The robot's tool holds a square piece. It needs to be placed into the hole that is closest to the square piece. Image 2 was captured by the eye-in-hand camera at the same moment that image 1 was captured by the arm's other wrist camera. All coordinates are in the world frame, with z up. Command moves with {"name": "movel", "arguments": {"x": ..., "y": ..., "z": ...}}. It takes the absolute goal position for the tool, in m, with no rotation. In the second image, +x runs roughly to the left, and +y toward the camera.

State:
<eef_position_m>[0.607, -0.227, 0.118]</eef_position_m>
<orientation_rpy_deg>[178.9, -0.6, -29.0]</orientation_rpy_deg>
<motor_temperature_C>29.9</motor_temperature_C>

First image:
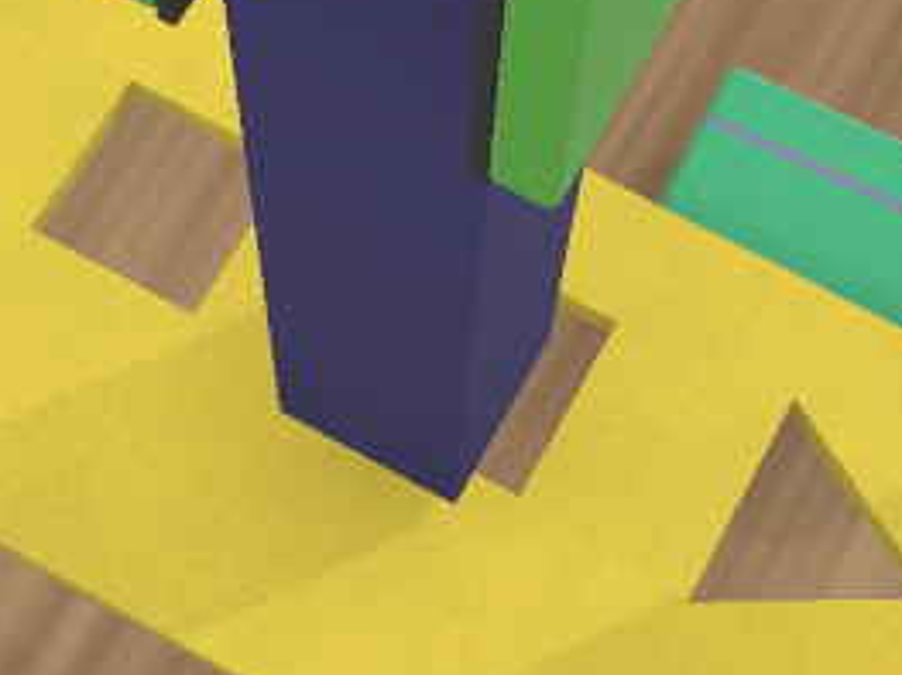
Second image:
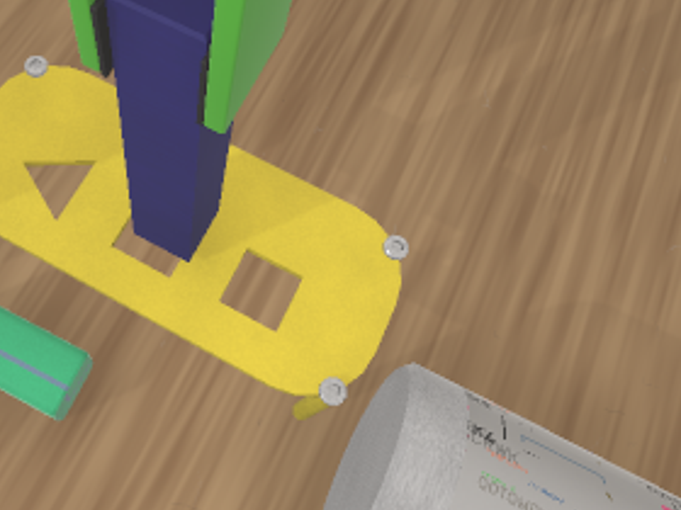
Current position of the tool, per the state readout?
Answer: [0.607, -0.227, 0.118]

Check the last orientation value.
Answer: [178.9, -0.6, -29.0]
